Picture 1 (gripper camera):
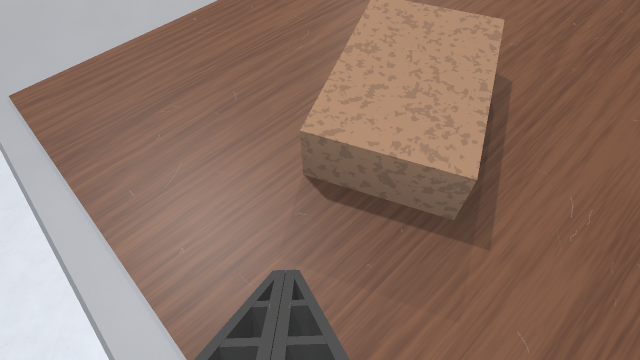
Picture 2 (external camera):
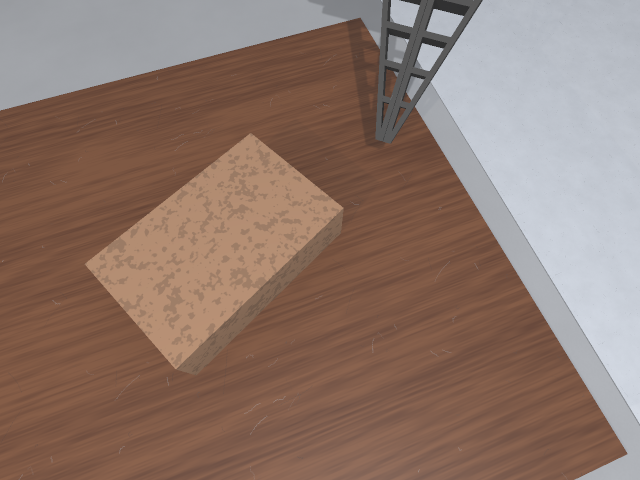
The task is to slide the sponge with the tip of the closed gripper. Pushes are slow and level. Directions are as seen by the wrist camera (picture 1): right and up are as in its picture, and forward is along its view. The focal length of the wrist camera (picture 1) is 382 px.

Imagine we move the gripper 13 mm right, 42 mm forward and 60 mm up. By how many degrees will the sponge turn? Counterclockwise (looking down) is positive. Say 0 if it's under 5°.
-14

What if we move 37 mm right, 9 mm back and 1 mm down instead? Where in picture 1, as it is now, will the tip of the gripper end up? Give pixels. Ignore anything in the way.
(410, 295)

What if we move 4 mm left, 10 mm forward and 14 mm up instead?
(277, 233)
